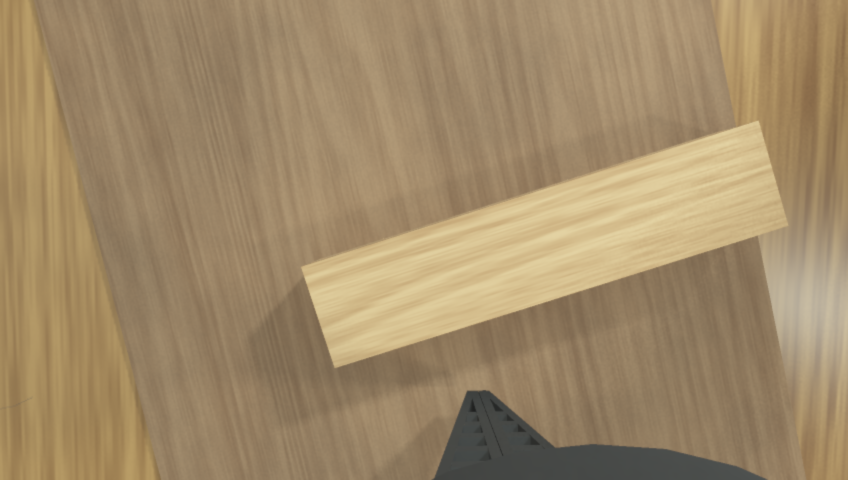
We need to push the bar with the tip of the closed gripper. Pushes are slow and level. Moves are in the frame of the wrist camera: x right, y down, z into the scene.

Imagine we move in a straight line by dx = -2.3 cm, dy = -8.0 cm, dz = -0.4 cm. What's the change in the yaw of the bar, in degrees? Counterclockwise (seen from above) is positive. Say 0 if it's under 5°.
-44

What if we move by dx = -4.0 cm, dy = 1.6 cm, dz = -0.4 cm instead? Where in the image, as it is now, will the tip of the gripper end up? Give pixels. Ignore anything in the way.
(350, 453)
